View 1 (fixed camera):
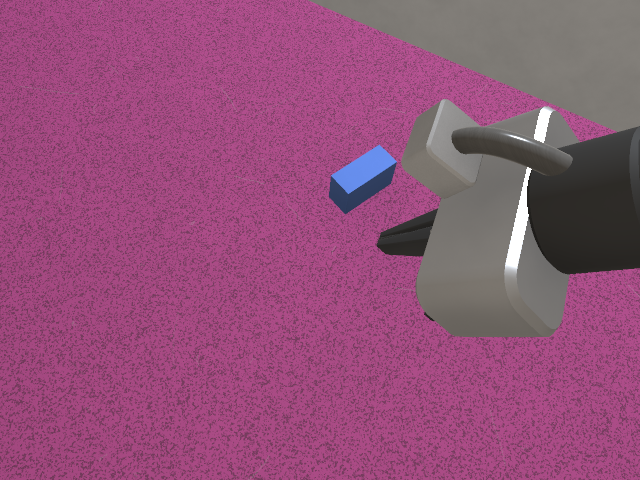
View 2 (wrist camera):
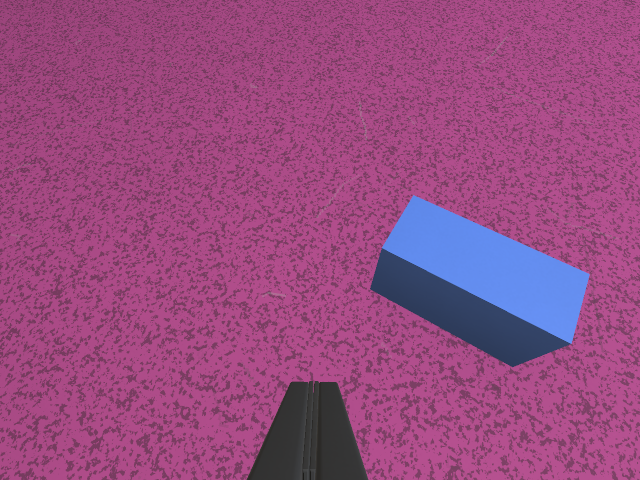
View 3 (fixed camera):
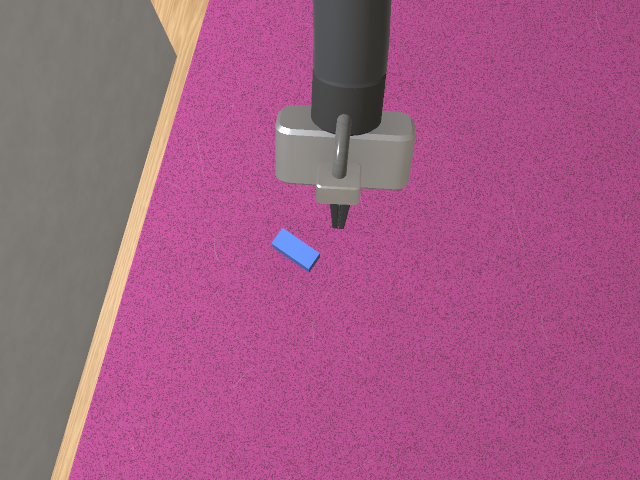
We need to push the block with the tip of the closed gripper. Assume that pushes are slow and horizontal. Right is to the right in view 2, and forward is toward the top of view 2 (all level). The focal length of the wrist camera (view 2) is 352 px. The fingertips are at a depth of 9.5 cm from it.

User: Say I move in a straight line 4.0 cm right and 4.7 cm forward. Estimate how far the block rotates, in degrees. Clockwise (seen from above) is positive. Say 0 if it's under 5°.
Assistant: 52

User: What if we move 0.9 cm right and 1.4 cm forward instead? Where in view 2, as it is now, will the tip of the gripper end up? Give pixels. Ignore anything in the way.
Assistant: [346, 348]

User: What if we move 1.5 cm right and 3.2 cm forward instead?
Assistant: [362, 288]
